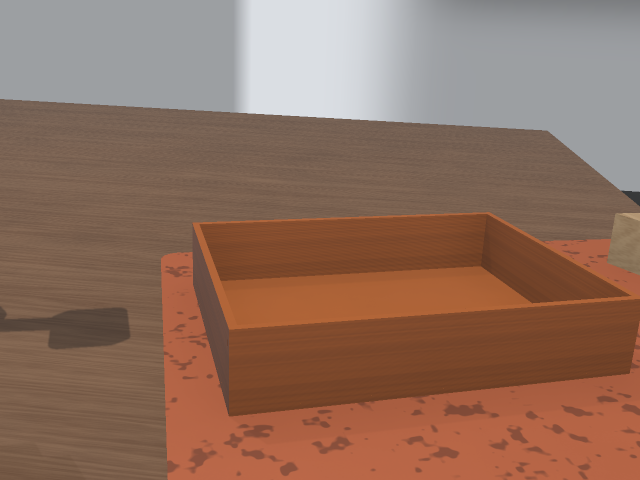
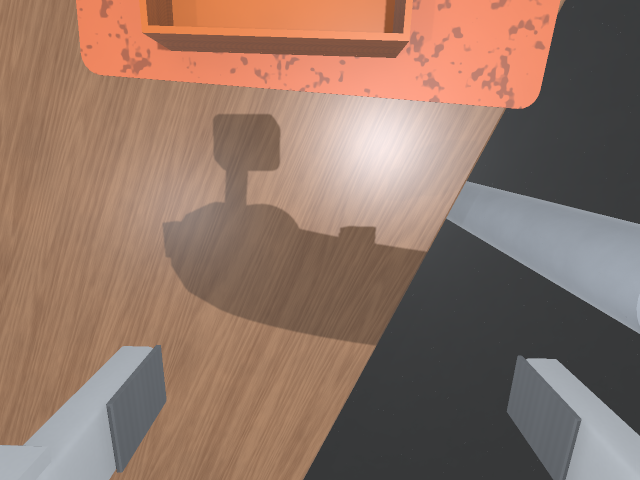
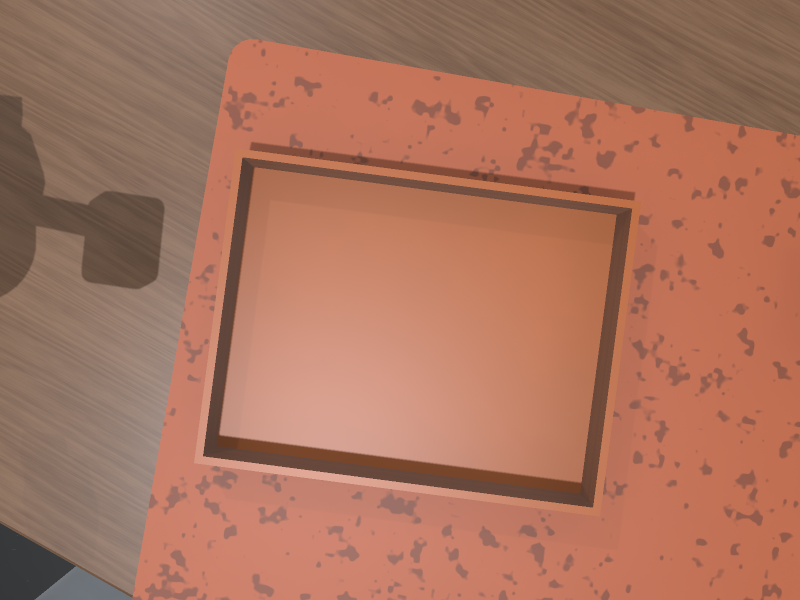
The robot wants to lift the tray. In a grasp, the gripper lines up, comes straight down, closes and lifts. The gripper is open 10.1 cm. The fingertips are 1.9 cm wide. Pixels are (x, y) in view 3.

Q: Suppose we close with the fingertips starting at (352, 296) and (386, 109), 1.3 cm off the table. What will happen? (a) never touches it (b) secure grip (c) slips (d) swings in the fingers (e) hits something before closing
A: b
